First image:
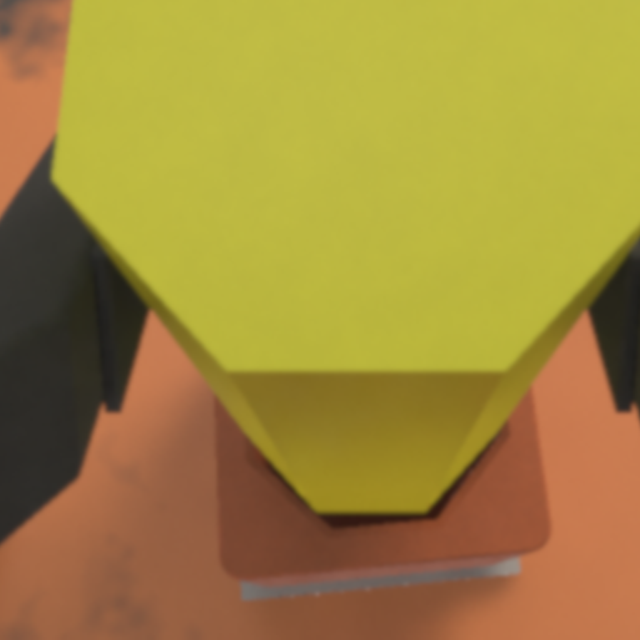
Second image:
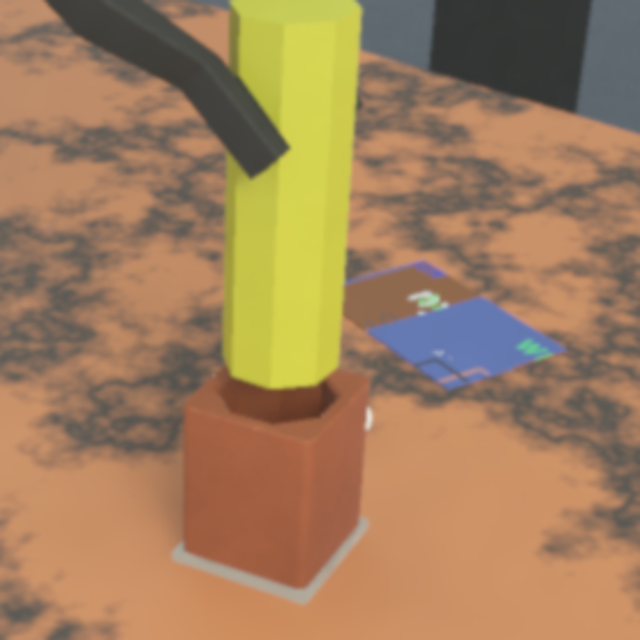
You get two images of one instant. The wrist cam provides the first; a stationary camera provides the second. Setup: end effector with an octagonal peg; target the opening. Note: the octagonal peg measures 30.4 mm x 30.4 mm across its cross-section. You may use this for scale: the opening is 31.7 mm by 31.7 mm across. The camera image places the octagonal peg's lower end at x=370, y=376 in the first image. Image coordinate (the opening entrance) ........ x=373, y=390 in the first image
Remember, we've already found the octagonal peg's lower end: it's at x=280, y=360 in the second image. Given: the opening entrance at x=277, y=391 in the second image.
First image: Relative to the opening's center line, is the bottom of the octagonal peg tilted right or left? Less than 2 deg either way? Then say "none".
none

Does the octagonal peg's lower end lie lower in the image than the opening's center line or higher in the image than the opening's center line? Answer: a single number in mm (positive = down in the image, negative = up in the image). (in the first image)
-0.2

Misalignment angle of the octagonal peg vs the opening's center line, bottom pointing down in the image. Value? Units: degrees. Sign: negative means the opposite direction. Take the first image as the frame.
0
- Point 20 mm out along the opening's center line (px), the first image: x=376, y=363
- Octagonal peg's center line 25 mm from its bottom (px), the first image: x=370, y=338
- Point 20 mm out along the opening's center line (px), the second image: x=279, y=329
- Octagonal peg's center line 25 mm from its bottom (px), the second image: x=283, y=280
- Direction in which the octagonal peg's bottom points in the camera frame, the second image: [0.02, 0.84, 0.55]
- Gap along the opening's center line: 9.9 mm
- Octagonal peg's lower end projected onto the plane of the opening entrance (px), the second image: x=278, y=390
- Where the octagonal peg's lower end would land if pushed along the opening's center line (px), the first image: x=369, y=389

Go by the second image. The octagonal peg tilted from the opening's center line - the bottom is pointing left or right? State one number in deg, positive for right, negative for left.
0
